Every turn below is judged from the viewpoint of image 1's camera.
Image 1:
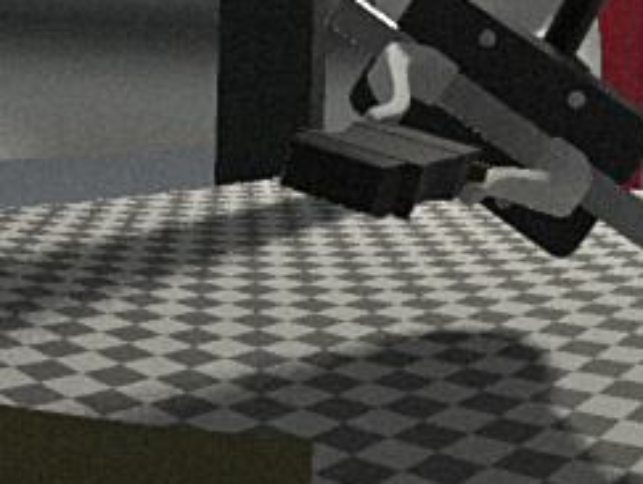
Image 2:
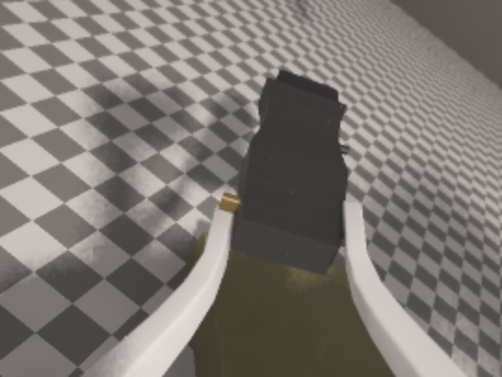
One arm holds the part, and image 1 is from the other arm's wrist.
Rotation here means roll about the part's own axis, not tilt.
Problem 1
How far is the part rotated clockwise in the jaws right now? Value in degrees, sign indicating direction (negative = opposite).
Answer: -20.4
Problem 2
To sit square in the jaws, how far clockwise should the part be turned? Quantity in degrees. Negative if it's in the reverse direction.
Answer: 20.4
